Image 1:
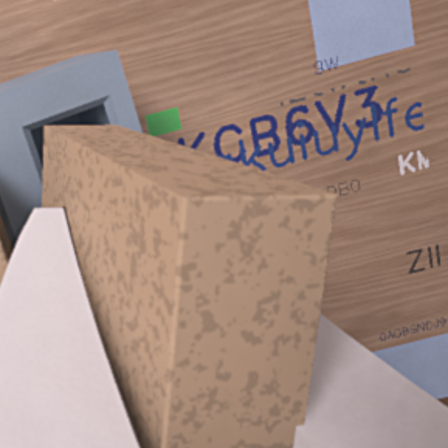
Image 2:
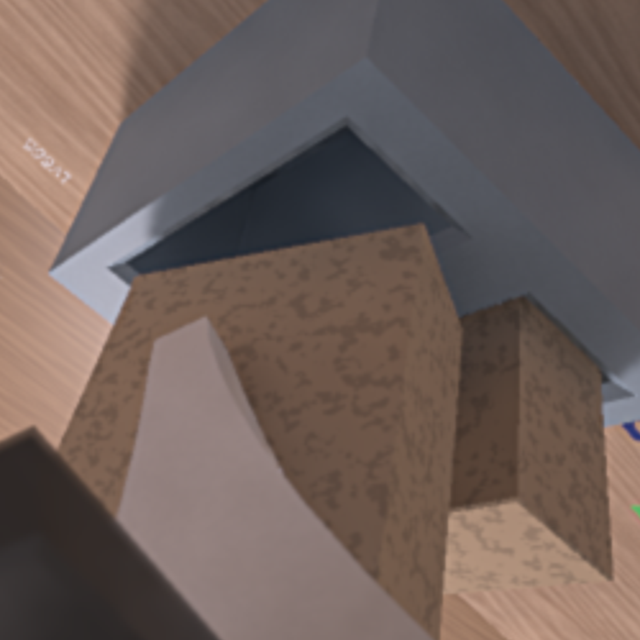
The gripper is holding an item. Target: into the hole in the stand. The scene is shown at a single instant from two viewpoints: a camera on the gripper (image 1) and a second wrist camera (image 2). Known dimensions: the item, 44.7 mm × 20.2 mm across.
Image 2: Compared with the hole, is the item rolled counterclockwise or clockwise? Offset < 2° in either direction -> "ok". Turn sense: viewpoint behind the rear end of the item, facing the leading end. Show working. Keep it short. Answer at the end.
Across its leading end, its midline runs from (163, 317) to (440, 277)
Matched to the hole, that would run from (188, 346) to (414, 238)
So it's rolled about 20° clockwise
Answer: clockwise
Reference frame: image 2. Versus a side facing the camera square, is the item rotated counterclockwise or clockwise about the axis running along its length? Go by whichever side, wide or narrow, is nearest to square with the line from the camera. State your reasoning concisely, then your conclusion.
Across its leading end, its midline runs from (163, 317) to (440, 277)
Square to the camera, that would run from (150, 267) to (438, 335)
So it's rolled about 30° counterclockwise
Answer: counterclockwise
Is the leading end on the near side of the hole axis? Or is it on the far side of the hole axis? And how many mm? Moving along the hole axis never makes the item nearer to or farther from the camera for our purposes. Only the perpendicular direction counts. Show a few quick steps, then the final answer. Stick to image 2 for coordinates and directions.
Image 2: leading end at (287, 299), hole at (266, 254)
Image 1: leading end at (76, 204), hole at (93, 193)
Let g be the gap along the axis, d the offset away from image 2's camera, and s the offset to the right in image 2
s ≈ 4.6 mm
In image 2 it looks 6.1 mm out along the axis: 0.71 g + 0.7 d - 0.02 s = 6.1
In image 1 it looks -1.1 mm out along the axis: 0.34 g - 0.92 d + 0.19 s = -1.1
Solving: g = 4.8 mm, d = 3.9 mm
Answer: far side, 3.9 mm
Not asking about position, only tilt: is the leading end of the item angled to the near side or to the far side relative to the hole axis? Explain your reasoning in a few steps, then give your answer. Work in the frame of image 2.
Leading end at (287, 299)
20 mm back along its center line: (261, 394)
If it were straight, that would be at (263, 400)
The difference has a component of 5.1 px to the near side
At about 4.08 px/mm, that's 5.1 / 4.08 = 1.2 mm
Its rear end leans asin(1.2 / 20) = 3° that way, so its leading end points to the far side
Answer: far side
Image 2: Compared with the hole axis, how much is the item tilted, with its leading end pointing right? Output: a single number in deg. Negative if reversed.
1
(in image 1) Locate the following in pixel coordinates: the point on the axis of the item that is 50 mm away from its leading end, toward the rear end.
(157, 279)
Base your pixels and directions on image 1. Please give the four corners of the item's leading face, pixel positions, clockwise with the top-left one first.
(45, 126), (115, 126), (106, 276), (40, 278)
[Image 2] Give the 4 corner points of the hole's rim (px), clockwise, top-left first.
(121, 269), (344, 133), (451, 235), (210, 342)
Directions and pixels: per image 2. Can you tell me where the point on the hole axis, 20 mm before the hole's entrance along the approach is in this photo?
(240, 350)
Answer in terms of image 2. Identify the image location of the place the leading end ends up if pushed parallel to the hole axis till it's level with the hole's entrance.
(292, 278)
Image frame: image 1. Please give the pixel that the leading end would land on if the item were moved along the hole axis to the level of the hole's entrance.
(73, 200)
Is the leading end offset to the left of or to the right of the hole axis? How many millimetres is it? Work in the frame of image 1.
left, 5.7 mm
